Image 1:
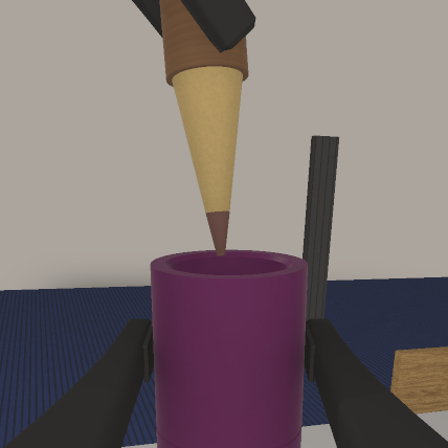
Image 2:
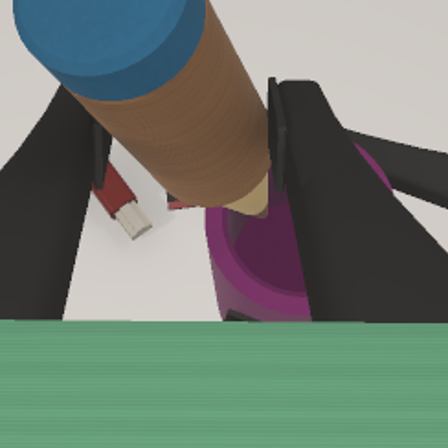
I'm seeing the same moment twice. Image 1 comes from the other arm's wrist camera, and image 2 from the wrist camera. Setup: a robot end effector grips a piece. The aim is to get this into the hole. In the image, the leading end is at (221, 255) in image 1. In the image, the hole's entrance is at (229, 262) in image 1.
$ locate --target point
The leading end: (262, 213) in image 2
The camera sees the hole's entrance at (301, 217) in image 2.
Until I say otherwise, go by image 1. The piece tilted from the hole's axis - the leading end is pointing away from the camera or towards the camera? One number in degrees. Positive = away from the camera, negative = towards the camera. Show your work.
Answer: If it were straight, the piece would be seen about 80° from end-on
It's seen about 91° from end-on
Its rear end leans 91 - 80 = 11° away from the camera, so its leading end points towards the camera
=> -11
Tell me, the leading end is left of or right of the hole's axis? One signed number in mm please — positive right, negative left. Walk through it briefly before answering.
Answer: Leading end at (221, 255), hole at (229, 262)
Gap along the axis ≈ 0.3 mm
Pushed straight in, it lands at (221, 257)
Its miss has a component of 8.0 px left
Scale that way ≈ 4.41 px/mm
Offset = 8.0 / 4.41 = 1.8 mm
=> -1.8
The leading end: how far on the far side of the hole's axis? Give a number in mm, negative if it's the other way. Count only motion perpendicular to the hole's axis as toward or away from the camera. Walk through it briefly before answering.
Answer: Image 1: leading end at (221, 255), hole at (229, 262)
Image 2: leading end at (262, 213), hole at (301, 217)
Let g be the gap along the axis, d the offset away from image 1's camera, and s the offset to the right in image 1
s ≈ -1.8 mm
In image 1 it looks 1.5 mm out along the axis: 0.98 g + 0.18 d = 1.5
In image 2 it looks -6.8 mm across the axis (right is positive): -0.99 d + 0.16 s = -6.8
Solving: g = 0.3 mm, d = 6.6 mm
=> +6.6
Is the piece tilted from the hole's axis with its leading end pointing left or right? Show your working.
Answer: Leading end at (221, 255)
30 mm back along its center line: (210, 123)
If it were straight, that would be at (220, 119)
The difference has a component of 10.0 px left
At about 4.5 px/mm, that's 10.0 / 4.5 = 2.2 mm
Its rear end leans asin(2.2 / 30) = 4° that way, so its leading end points right
=> right
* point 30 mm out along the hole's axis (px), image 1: (229, 119)
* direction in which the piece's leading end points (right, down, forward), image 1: [0.08, 0.99, 0.10]
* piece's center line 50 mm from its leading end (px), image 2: (194, 120)
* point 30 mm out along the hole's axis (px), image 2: (309, 165)
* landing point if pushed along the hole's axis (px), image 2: (262, 214)
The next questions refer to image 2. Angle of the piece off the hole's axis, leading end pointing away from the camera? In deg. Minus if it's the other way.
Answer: +2
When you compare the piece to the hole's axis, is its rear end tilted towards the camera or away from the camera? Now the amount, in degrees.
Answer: towards, 2°
